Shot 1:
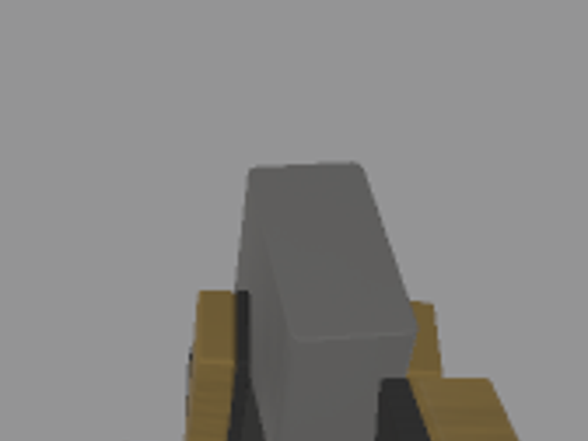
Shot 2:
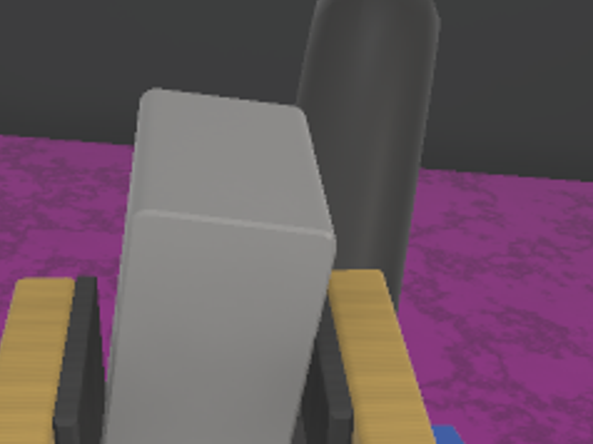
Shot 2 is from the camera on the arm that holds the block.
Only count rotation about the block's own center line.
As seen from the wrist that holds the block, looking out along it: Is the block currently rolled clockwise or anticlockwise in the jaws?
Clockwise
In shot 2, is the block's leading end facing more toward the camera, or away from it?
Away
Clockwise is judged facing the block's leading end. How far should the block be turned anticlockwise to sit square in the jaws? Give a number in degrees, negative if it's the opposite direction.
-9.3
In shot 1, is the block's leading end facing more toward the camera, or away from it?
Toward
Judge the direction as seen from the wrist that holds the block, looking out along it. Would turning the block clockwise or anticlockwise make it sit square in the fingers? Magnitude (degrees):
9.3° anticlockwise
